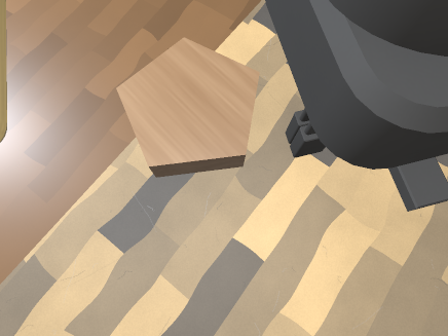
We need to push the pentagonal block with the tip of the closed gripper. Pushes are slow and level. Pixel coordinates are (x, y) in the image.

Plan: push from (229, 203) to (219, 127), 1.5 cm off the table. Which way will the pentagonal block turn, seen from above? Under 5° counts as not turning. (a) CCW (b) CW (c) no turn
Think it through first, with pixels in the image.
In the image, it goes mostly up.
The center of mass is at (192, 109).
The push's line passes right of the center of mass.
Pushing up, right of the center of mass, turns it counterclockwise.
Answer: a
